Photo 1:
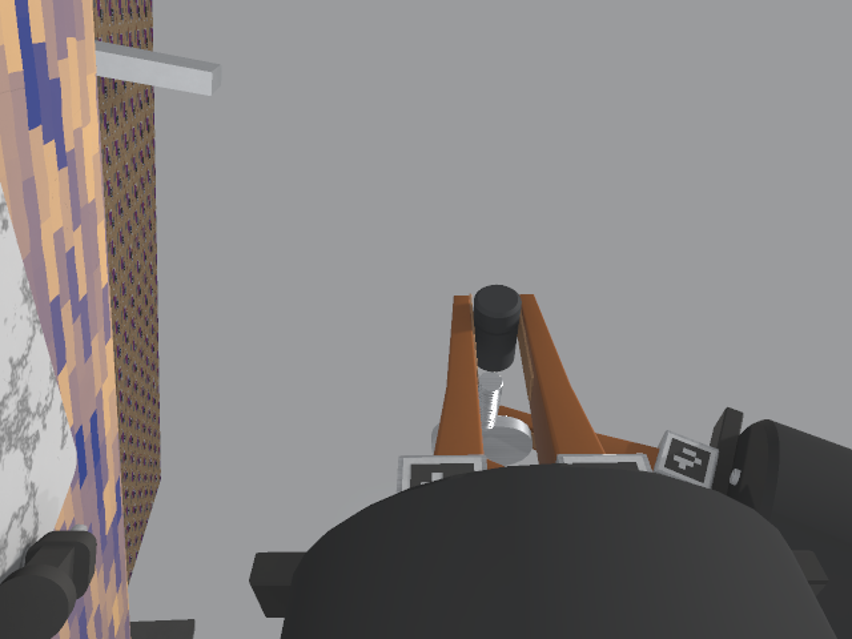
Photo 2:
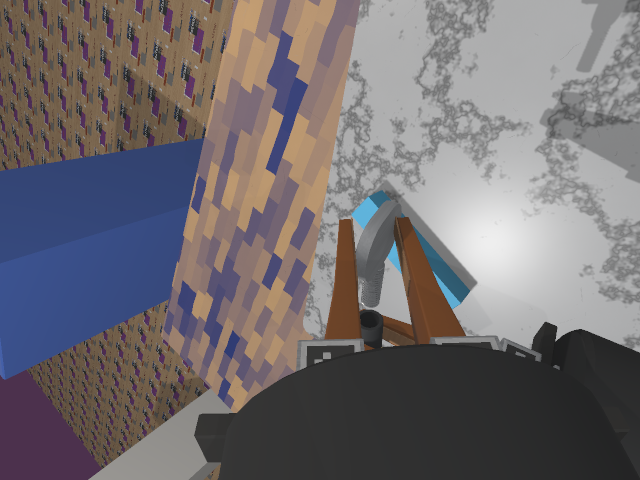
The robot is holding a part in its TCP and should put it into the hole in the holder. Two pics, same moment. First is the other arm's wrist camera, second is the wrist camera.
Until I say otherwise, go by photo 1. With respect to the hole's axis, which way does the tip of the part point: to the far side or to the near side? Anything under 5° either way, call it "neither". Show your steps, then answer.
Tip at (491, 380)
20 mm back along its center line: (484, 419)
If it were straight, that would be at (487, 416)
The difference has a component of 2.8 px to the near side
At about 2.5 px/mm, that's 2.8 / 2.5 = 1.1 mm
Its tail end leans asin(1.1 / 20) = 3° that way, so its tip points to the far side
Final answer: neither
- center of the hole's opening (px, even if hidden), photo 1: (492, 355)
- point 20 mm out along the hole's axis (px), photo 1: (489, 395)
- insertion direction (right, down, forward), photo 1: [-0.03, -0.69, -0.73]
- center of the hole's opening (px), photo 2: (369, 319)
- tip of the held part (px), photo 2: (370, 301)
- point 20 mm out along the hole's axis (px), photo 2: (370, 288)
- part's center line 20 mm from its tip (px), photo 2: (374, 266)
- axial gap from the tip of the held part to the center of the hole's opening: 12.0 mm
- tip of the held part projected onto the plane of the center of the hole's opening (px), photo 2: (369, 319)
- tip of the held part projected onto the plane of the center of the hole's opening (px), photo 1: (493, 356)
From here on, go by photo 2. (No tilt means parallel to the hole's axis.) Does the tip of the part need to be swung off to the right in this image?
Yes.
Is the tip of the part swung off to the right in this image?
No.
